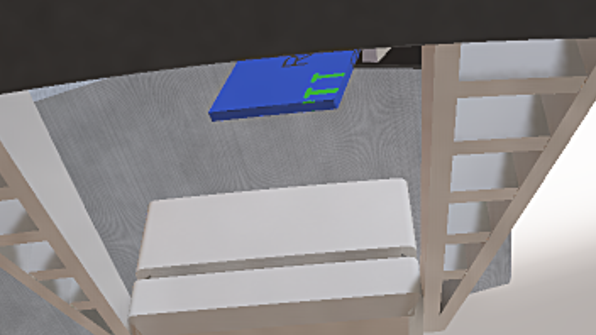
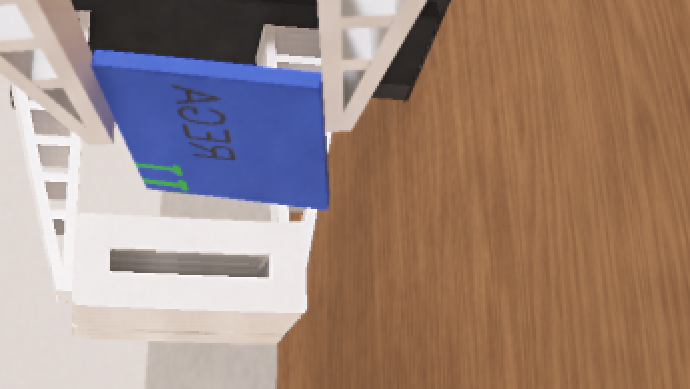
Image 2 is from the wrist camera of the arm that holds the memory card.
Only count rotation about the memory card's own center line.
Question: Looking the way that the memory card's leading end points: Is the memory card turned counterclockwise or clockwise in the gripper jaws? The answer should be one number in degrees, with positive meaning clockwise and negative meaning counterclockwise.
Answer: 10.7
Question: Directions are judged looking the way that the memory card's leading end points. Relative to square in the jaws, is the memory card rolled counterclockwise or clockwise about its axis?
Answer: Clockwise
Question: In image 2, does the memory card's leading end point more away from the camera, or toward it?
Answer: Away
